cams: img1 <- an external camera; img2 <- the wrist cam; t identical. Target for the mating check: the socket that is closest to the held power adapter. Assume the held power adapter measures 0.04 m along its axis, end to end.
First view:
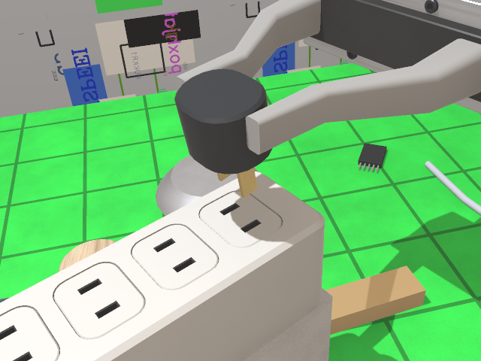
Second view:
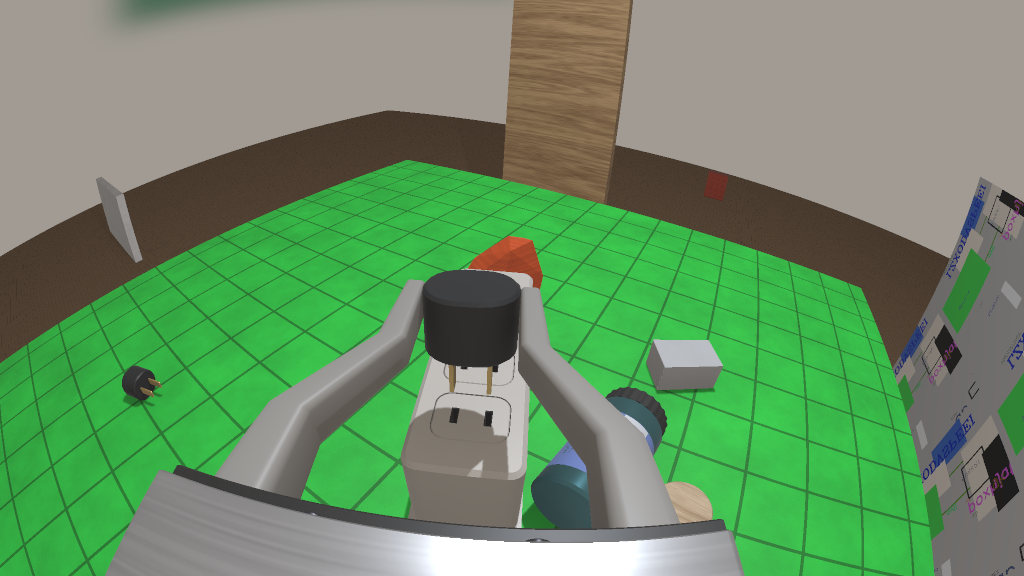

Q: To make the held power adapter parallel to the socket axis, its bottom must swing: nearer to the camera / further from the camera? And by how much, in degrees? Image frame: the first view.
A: 5° nearer
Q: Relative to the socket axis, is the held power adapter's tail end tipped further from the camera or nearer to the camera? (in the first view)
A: Nearer
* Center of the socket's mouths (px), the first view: (240, 217)
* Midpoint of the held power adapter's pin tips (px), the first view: (237, 184)
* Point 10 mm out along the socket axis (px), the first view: (238, 196)
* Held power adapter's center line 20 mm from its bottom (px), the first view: (229, 141)
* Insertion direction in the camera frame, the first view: [0.06, 0.79, 0.61]
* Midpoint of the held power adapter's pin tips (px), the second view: (471, 388)
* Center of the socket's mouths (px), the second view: (471, 416)
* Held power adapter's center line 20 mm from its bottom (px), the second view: (471, 339)
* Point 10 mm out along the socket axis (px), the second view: (471, 398)
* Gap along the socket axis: 15.5 mm
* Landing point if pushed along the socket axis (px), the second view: (471, 417)
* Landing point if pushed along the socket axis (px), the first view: (240, 217)
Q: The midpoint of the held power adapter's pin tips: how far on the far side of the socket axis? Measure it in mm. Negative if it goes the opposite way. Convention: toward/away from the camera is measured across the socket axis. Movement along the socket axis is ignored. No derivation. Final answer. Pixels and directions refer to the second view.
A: -0.1
